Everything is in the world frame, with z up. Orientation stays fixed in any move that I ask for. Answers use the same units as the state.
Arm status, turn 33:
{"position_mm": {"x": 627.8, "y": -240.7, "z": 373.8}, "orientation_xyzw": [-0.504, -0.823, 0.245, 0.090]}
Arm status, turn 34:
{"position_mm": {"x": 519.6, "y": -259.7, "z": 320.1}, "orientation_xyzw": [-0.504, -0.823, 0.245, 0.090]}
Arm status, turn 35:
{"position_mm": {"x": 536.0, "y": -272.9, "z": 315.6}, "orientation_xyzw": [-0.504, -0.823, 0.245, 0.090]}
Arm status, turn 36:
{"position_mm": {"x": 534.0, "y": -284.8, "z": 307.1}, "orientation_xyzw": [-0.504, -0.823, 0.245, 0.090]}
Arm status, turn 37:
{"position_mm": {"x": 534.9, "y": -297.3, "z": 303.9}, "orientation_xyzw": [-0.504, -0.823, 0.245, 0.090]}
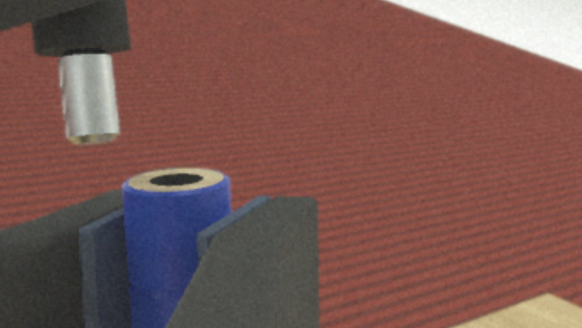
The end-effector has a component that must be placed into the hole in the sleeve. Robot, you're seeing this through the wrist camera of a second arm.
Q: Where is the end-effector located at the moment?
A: {"x": 534.9, "y": -297.3, "z": 303.9}
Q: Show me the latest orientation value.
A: [-0.504, -0.823, 0.245, 0.090]
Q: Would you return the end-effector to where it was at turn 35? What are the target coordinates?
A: {"x": 536.0, "y": -272.9, "z": 315.6}
